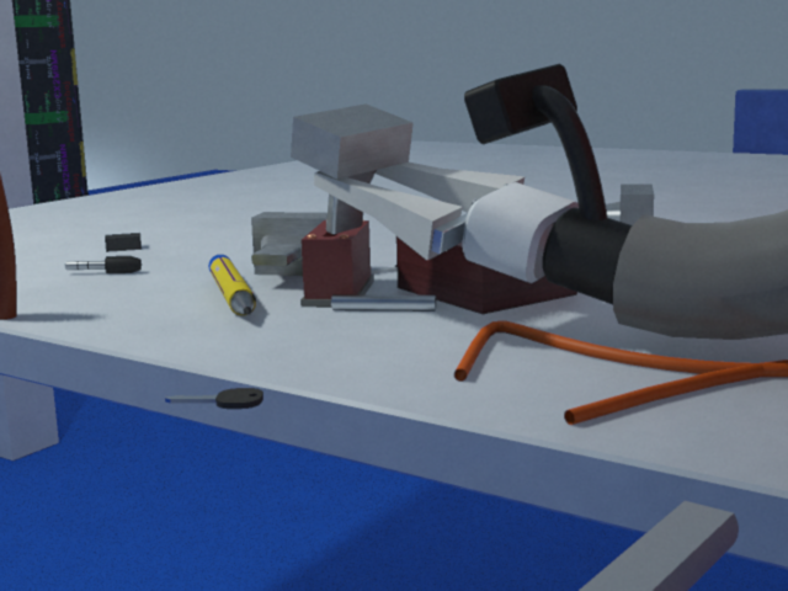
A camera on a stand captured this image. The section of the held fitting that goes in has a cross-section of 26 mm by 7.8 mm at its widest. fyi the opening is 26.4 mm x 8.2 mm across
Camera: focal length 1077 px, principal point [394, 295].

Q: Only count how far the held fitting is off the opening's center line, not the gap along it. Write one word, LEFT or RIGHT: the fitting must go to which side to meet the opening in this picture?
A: LEFT
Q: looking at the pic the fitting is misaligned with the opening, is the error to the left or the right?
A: to the right
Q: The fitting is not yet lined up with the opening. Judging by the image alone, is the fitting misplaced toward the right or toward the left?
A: Toward the right
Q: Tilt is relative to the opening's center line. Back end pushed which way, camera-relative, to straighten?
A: Away from the camera.
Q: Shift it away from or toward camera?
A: Away
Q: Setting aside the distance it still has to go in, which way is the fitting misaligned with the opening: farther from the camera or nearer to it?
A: Nearer
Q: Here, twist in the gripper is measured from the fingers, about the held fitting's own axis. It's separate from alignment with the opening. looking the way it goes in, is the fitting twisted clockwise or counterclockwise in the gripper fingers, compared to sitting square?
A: clockwise
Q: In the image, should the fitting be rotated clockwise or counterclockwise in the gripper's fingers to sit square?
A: counterclockwise
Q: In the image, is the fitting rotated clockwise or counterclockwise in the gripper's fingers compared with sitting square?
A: clockwise
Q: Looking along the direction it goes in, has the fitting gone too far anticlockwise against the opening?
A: No
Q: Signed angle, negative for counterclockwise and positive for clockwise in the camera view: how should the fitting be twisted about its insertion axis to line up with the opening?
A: -37°
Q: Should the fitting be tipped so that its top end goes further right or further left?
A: left
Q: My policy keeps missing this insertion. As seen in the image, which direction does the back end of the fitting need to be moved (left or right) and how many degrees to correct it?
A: Left, 7 degrees
